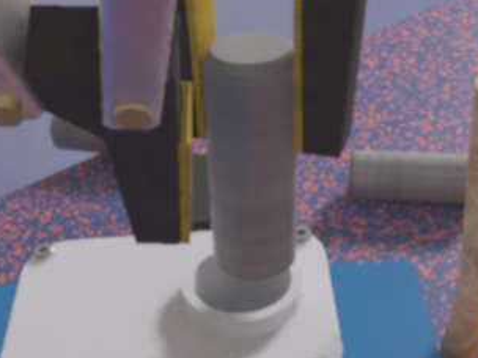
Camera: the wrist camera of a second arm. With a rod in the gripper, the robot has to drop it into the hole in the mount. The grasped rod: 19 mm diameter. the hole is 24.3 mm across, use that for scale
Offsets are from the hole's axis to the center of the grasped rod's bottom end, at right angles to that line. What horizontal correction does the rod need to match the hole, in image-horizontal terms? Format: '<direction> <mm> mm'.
left 3.4 mm
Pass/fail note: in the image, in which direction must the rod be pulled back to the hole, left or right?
Left
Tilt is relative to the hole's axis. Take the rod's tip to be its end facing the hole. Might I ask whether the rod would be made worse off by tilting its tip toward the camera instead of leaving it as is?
Yes
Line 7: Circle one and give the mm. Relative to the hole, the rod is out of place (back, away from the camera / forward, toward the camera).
Forward, toward the camera, 2.8 mm
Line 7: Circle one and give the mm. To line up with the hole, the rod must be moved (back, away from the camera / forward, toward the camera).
Back, away from the camera, 2.8 mm
